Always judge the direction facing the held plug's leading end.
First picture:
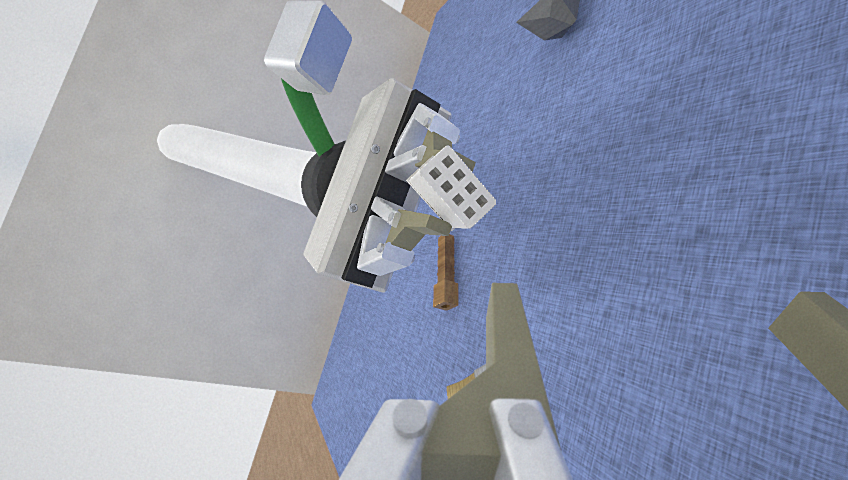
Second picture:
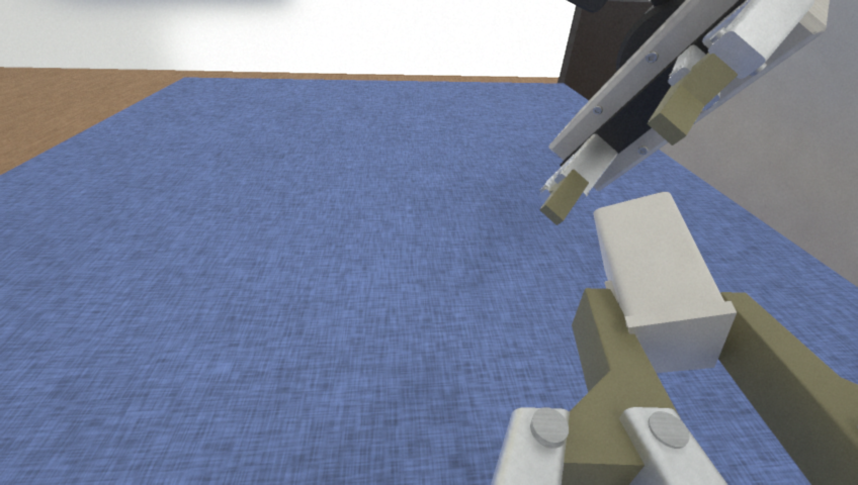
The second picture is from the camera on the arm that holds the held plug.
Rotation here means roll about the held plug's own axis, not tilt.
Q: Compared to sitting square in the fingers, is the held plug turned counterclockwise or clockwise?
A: clockwise
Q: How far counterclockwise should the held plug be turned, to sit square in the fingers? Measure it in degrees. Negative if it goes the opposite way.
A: 27
